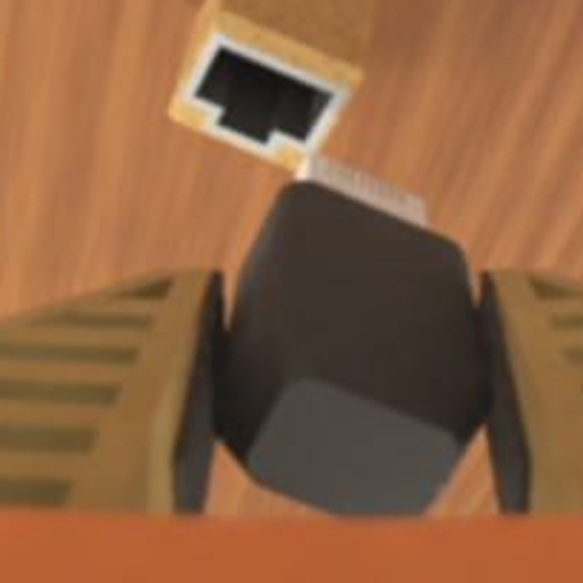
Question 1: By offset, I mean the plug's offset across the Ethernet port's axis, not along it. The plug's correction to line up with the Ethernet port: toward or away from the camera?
Toward
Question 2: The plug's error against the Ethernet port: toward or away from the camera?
Away
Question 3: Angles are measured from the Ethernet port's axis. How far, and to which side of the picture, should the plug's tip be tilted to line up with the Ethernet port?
2° to the right
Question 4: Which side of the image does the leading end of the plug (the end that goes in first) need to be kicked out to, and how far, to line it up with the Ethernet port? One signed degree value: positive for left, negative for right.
-2°
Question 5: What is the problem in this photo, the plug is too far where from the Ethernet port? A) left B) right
B
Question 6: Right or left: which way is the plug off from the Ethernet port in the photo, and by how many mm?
Right, 10 mm
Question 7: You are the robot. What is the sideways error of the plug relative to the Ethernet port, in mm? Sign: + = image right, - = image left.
+10 mm
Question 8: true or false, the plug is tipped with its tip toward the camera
false
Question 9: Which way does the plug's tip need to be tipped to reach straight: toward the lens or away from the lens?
Toward the lens, by 21°.
